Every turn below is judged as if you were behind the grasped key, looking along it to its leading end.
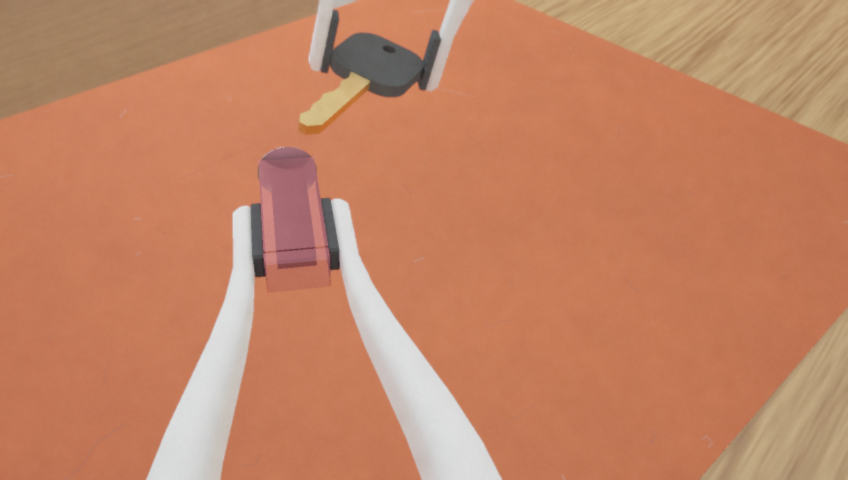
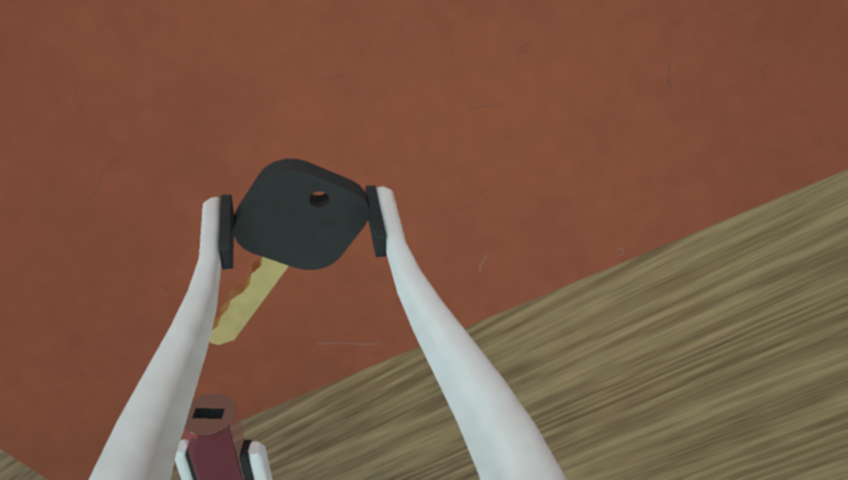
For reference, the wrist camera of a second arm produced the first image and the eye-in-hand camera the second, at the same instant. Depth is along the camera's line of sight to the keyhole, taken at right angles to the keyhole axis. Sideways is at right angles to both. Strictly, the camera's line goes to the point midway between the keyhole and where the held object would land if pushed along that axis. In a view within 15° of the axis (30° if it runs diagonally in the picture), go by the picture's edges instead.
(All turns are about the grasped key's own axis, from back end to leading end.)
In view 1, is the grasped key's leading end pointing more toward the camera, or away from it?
toward
